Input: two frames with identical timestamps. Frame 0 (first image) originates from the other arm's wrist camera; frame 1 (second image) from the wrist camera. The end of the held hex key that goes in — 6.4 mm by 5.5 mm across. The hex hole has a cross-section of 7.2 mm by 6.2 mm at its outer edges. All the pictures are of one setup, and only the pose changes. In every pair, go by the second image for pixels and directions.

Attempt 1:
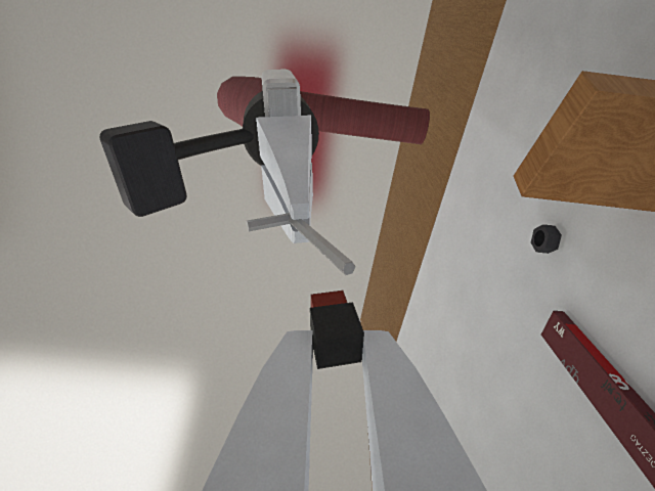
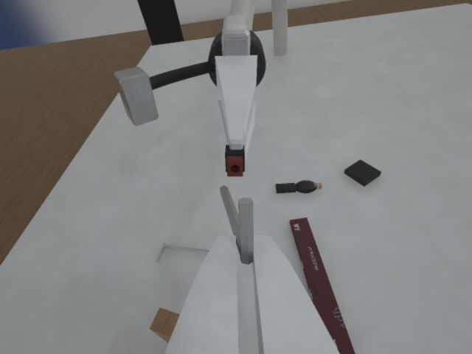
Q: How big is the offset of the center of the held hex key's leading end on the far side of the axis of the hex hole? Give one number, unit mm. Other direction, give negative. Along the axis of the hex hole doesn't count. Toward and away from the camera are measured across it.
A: 11.3
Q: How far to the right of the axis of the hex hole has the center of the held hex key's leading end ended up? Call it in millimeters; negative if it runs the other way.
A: -7.3
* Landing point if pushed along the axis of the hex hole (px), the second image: [224, 182]
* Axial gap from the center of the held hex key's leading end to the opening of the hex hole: 8.9 mm

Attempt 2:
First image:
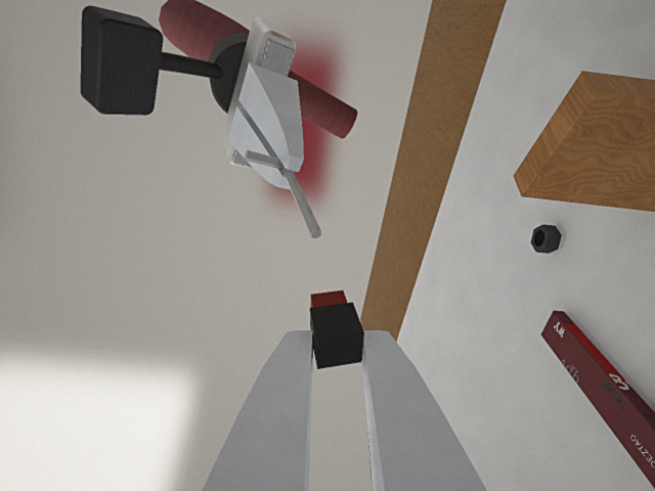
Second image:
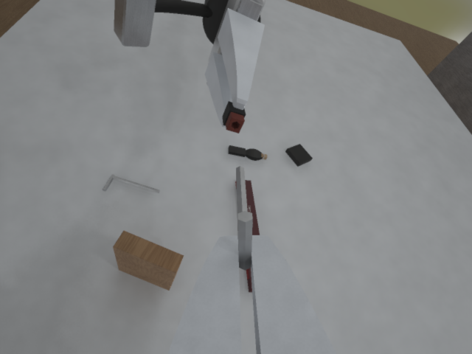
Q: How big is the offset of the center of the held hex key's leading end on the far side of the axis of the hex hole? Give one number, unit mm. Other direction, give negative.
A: 3.6
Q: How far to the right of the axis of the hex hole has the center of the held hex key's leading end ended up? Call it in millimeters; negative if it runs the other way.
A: -2.1
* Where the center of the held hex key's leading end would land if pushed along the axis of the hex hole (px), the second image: [233, 129]
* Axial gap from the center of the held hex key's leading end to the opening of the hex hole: 49.3 mm

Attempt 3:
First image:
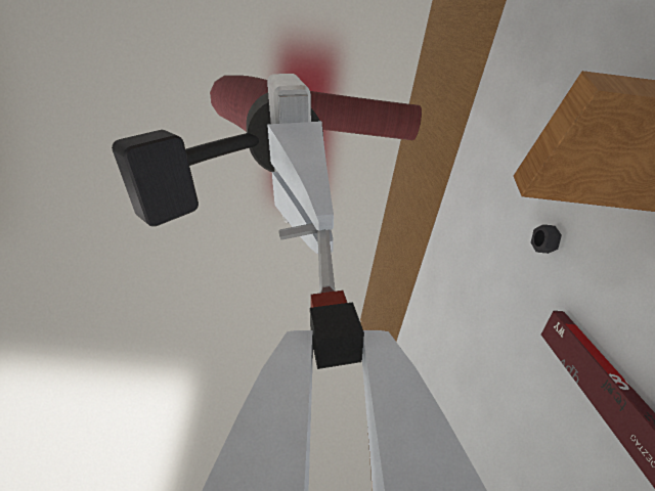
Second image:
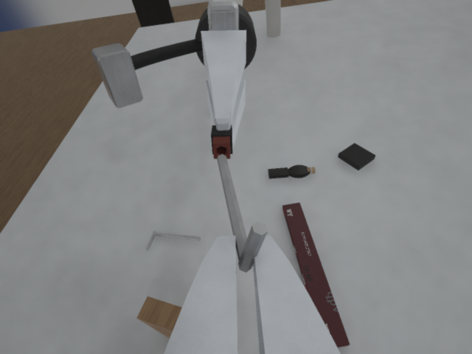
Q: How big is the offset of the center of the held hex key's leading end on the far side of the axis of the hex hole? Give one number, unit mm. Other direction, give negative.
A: 1.4
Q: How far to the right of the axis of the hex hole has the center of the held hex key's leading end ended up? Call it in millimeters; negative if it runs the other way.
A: 0.1
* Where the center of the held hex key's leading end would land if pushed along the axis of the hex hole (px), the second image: [221, 153]
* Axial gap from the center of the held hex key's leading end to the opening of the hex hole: 5.9 mm
